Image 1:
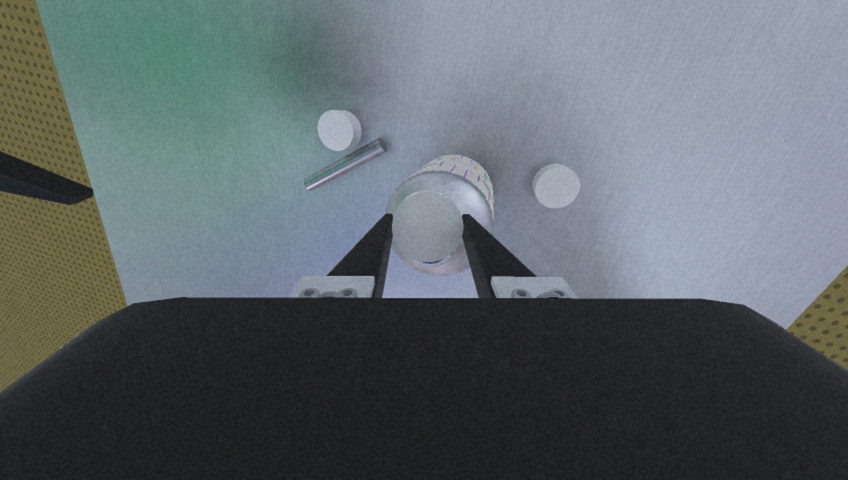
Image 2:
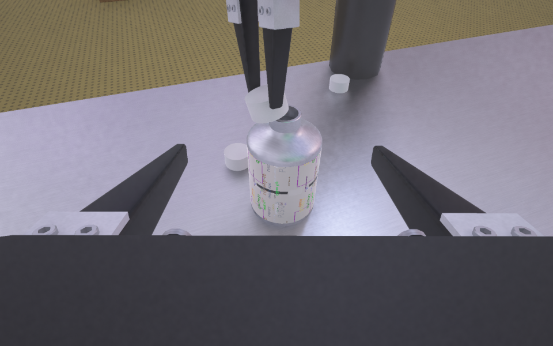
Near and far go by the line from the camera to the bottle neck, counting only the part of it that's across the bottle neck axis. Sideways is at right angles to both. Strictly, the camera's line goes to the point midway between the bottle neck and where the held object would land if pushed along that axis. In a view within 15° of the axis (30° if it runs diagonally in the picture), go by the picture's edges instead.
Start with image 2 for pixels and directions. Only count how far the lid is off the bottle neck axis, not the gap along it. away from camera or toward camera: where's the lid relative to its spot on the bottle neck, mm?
toward camera, 7 mm

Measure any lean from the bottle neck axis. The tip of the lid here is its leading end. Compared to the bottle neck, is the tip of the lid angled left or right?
Right.

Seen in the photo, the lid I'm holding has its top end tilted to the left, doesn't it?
Yes

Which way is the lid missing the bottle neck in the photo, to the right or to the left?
It's missing it to the left.

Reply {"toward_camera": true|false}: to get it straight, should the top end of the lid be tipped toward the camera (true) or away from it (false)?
{"toward_camera": true}
